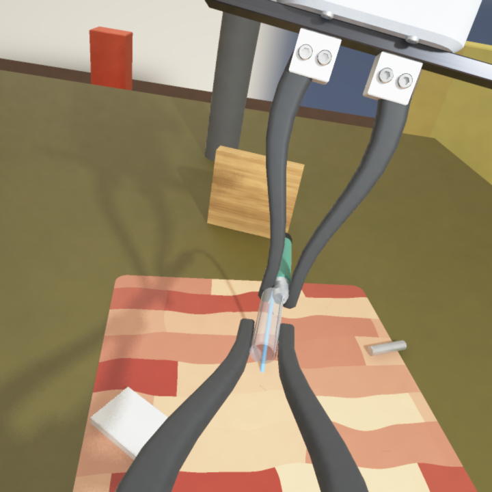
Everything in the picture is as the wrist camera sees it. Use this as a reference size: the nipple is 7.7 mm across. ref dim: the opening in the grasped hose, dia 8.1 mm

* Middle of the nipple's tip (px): x=280, y=298
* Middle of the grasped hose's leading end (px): x=272, y=296
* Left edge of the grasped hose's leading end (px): x=261, y=295
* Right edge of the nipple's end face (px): x=286, y=299
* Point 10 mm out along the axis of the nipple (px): x=279, y=309
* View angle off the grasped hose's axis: 32°
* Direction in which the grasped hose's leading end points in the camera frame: [0.15, -0.42, 0.90]
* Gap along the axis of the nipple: 0.6 mm
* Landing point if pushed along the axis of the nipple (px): x=272, y=296
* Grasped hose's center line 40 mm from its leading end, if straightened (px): x=267, y=345
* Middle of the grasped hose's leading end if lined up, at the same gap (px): x=280, y=299

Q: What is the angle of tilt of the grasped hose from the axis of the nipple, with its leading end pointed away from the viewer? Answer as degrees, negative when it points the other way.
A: -5

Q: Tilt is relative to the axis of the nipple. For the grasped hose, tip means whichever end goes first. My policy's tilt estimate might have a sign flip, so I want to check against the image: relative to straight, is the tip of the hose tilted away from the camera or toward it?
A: The tip is tilted toward the camera.

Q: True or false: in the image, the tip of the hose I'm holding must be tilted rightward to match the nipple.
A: False
